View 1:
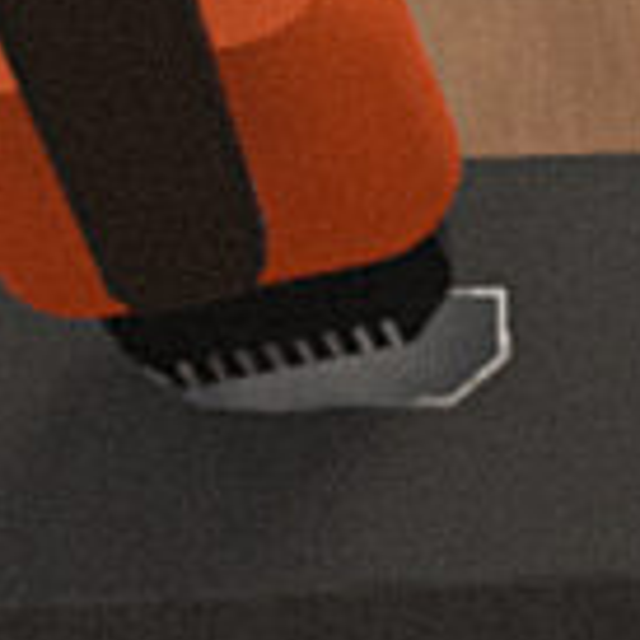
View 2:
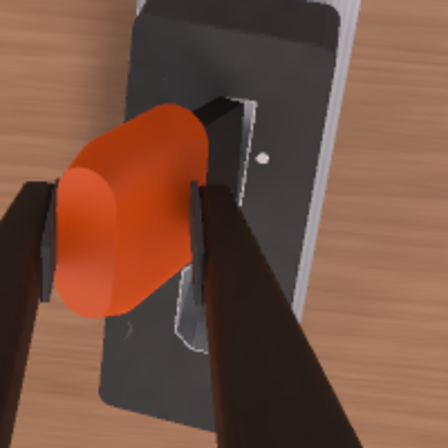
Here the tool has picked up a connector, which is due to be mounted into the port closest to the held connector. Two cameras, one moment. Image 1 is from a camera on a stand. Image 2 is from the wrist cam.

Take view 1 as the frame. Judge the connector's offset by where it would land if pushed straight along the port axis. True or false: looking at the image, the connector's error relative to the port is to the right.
False
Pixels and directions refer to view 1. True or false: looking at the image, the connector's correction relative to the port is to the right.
True
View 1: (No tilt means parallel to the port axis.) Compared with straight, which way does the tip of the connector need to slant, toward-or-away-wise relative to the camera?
Toward the camera
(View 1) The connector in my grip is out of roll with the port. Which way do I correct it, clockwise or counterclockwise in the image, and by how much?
Clockwise, by 5.5°.
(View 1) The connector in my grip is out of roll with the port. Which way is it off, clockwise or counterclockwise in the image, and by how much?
Counterclockwise, by 5.5°.
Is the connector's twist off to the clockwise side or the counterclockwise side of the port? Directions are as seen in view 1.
counterclockwise
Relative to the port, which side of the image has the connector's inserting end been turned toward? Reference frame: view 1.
Right
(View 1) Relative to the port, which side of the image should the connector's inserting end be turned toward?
Left
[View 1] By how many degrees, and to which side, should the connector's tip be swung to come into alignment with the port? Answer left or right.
9.2 degrees, left
